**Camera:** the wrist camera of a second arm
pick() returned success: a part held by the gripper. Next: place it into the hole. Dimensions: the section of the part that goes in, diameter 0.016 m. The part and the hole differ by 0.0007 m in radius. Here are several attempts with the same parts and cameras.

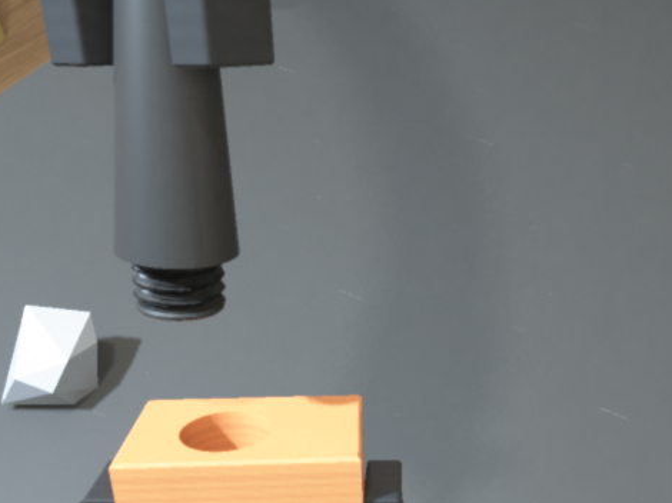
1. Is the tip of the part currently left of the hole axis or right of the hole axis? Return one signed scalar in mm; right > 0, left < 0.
-5.2
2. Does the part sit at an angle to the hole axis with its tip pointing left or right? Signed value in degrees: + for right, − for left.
-4
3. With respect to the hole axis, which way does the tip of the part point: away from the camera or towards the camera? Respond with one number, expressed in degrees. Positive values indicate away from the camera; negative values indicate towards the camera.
3

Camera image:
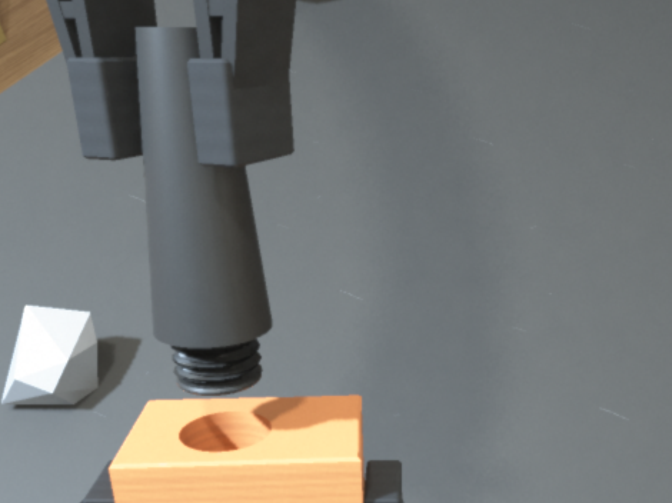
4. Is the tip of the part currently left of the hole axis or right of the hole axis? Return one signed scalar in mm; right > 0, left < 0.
0.0
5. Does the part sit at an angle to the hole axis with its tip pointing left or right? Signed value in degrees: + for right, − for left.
0
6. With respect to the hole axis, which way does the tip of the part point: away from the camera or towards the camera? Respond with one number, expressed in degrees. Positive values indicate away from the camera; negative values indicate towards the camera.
0

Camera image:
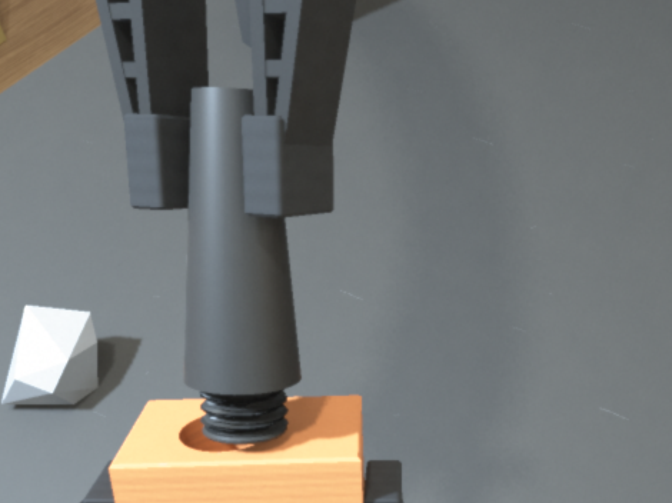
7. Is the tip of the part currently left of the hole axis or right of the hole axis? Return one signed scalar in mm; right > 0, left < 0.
3.6
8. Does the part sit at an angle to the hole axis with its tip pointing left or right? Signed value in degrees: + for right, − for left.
-4
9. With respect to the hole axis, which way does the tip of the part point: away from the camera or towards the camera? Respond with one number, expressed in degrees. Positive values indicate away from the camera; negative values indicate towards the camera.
-7

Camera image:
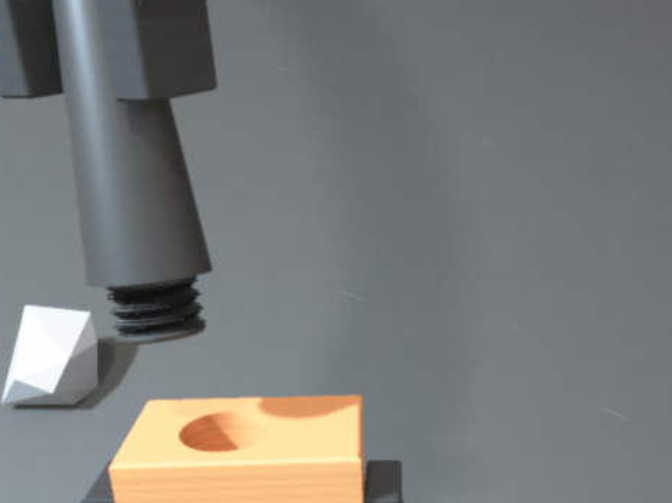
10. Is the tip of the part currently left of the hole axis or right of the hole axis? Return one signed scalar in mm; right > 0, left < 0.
-9.0
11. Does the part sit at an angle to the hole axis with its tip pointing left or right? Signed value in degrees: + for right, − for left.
3
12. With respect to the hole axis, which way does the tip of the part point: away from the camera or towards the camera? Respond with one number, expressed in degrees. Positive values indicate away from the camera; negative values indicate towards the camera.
-10

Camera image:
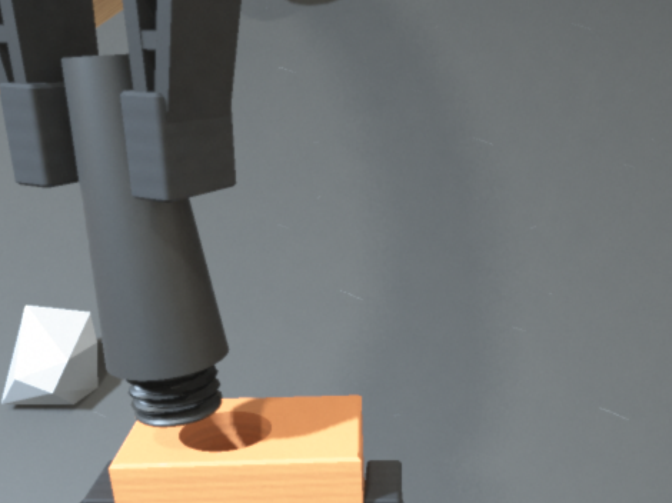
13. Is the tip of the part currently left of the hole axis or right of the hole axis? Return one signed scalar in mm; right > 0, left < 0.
-7.7
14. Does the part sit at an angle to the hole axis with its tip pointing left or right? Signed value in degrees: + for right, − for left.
3
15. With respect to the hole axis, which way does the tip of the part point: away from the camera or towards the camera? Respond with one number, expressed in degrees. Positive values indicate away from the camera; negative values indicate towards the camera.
-1

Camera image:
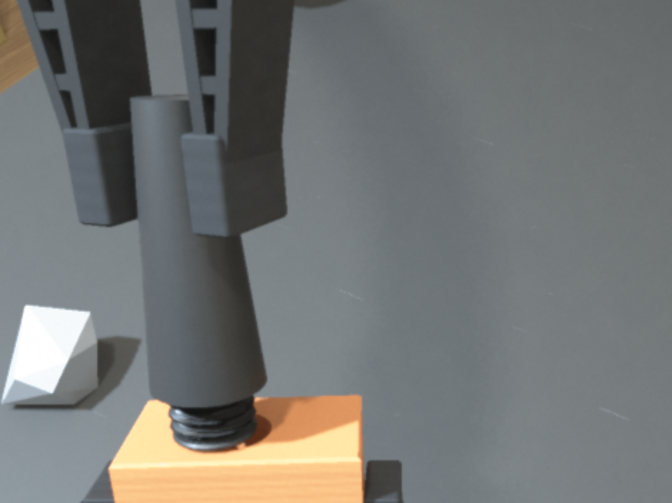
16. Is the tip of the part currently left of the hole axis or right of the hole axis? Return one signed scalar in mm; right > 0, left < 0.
-2.0
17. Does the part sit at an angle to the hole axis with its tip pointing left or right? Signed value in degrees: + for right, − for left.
0
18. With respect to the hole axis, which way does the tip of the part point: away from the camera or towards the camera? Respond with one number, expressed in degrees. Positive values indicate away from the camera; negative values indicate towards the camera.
0

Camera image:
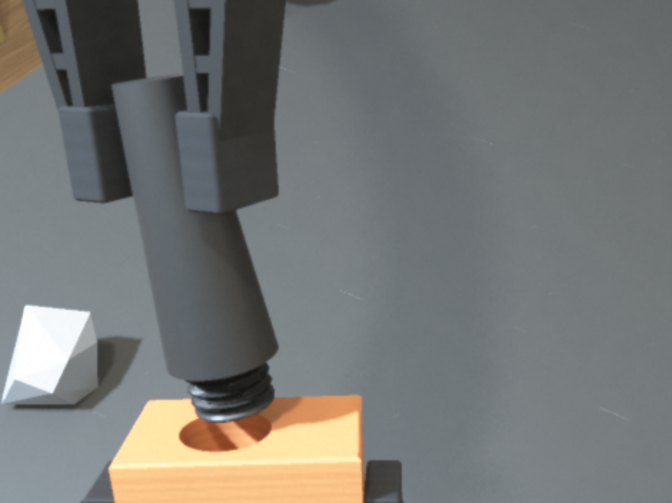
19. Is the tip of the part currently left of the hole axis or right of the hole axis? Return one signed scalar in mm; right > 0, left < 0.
2.3
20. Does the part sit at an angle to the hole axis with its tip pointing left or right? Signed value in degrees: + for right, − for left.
7
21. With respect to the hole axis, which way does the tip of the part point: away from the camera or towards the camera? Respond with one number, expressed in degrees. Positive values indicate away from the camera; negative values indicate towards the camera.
0
